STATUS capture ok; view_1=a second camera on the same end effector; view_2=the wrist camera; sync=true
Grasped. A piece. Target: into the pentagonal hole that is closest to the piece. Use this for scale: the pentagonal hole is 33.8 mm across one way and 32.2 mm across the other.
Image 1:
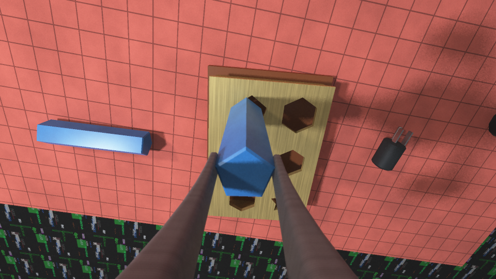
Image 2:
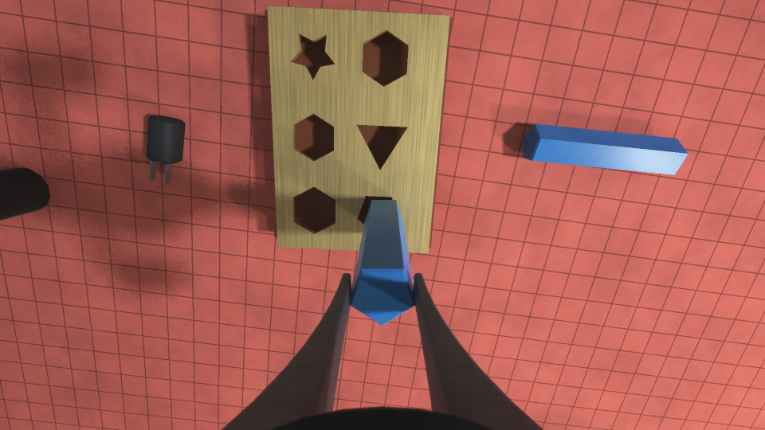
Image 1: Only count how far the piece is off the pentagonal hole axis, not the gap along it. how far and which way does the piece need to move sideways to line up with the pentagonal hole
4.7 mm right

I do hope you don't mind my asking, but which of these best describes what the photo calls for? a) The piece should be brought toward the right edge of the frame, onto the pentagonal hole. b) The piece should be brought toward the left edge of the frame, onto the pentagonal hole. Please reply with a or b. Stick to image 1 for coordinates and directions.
a

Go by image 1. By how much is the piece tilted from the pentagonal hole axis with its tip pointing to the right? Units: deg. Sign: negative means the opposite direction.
-1

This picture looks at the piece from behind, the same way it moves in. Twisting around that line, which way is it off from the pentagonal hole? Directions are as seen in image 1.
Counterclockwise.

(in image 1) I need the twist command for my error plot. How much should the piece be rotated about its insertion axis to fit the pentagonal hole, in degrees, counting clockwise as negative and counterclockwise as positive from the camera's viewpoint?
-3°

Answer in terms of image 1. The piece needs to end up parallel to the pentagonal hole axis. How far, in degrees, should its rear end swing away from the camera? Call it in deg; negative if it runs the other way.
1

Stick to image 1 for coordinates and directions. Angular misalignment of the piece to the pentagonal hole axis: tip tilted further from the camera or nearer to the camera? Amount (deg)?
further, 1°
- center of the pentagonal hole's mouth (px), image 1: (250, 112)
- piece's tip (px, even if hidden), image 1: (245, 112)
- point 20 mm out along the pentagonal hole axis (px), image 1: (250, 117)
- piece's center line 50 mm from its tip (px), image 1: (245, 128)
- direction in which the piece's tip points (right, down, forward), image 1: [0.00, -0.38, 0.92]
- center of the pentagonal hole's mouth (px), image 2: (378, 213)
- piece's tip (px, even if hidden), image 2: (383, 215)
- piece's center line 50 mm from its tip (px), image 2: (383, 237)
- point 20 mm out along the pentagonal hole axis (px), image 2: (377, 221)
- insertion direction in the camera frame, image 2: [0.00, -0.27, 0.96]
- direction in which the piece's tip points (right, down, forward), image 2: [0.01, -0.30, 0.96]
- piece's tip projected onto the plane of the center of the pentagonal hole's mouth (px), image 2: (383, 214)
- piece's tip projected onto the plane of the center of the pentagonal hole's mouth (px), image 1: (245, 111)
